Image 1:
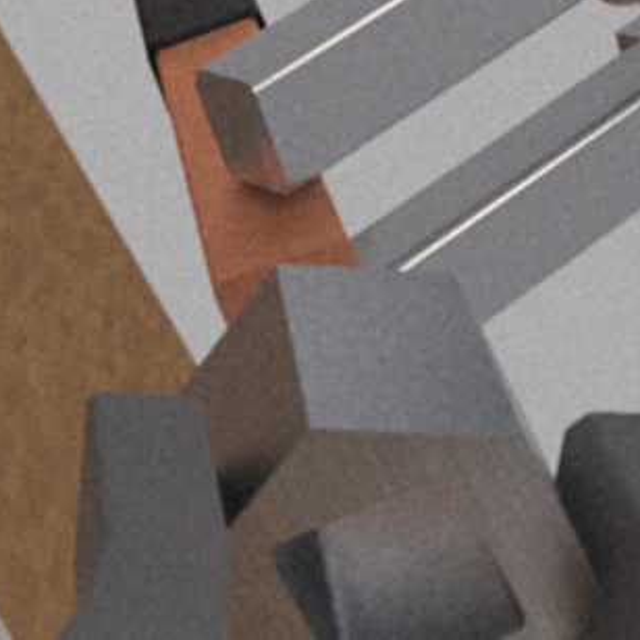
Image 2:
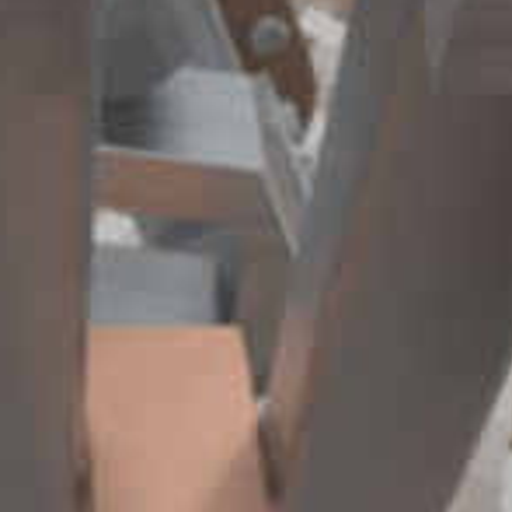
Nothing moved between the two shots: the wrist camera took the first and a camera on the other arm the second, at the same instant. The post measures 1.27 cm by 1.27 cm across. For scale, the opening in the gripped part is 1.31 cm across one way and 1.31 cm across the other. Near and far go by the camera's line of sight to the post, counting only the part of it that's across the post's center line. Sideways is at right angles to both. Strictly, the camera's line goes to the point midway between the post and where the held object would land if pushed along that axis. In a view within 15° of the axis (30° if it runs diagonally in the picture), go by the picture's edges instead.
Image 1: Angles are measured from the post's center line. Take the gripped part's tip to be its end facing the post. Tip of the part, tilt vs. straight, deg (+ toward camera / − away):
-3.0°

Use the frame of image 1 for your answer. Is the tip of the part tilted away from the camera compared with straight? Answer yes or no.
yes

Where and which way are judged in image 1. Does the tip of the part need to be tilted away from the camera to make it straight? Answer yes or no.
no

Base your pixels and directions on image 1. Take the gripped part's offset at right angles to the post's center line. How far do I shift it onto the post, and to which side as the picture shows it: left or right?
1.7 mm to the left

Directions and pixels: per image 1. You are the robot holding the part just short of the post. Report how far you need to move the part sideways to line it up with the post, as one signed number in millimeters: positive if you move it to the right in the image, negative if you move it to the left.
-1.7 mm

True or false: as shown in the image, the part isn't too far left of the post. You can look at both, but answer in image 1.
True

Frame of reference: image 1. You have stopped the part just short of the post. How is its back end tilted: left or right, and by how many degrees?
Left, 2.8°

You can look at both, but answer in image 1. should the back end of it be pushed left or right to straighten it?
right

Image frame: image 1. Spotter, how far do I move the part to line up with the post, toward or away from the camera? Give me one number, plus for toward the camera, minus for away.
-1.1 mm

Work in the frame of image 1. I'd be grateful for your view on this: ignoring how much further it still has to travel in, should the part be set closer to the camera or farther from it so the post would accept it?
farther

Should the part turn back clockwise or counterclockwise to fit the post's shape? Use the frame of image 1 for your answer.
clockwise
